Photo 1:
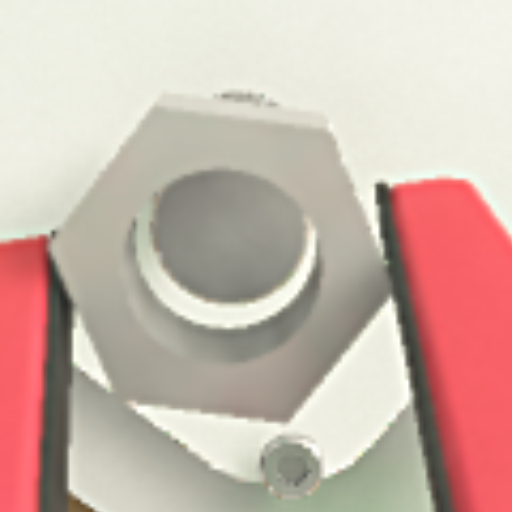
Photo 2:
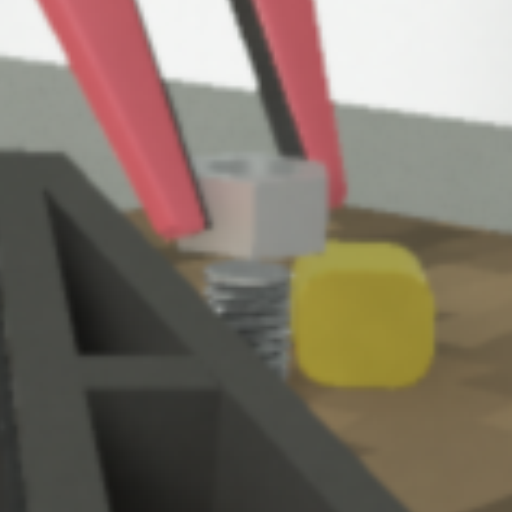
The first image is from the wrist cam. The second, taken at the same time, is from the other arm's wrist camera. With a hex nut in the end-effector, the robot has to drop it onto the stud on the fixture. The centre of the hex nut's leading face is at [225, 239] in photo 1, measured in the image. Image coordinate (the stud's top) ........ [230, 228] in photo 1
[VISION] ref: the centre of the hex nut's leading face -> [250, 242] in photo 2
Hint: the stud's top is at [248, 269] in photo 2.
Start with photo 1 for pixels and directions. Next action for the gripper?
It's lined up and straight, so push it straight on.
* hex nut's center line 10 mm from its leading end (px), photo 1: [221, 267]
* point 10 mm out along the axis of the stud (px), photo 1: [226, 254]
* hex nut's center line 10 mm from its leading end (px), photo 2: [252, 169]
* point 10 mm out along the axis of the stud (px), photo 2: [250, 196]
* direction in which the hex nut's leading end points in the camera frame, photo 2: [0.00, 0.99, 0.17]
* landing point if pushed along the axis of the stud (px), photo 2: [249, 268]
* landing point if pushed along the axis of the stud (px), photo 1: [227, 230]
